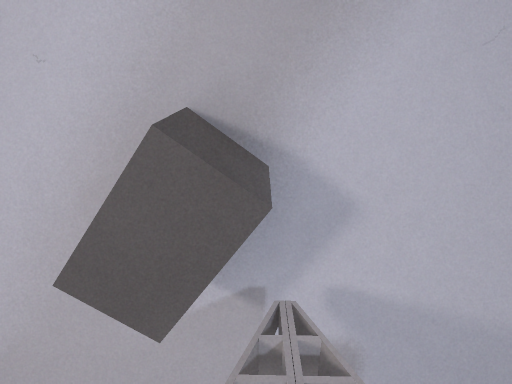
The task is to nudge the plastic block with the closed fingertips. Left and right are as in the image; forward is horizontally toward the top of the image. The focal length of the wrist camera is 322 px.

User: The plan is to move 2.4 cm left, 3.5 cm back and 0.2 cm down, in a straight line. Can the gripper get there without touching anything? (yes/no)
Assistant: yes
